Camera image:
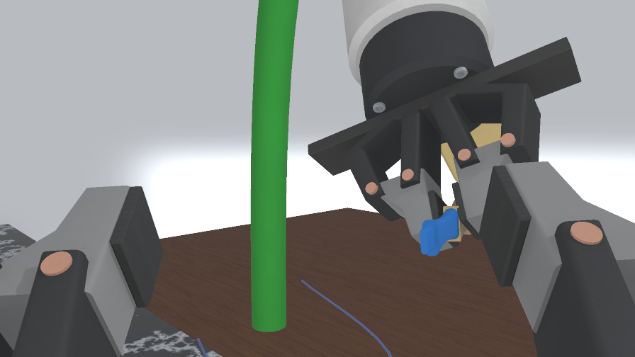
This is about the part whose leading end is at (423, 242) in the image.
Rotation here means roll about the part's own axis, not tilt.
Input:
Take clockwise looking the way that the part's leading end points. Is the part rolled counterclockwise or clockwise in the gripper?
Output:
Counterclockwise
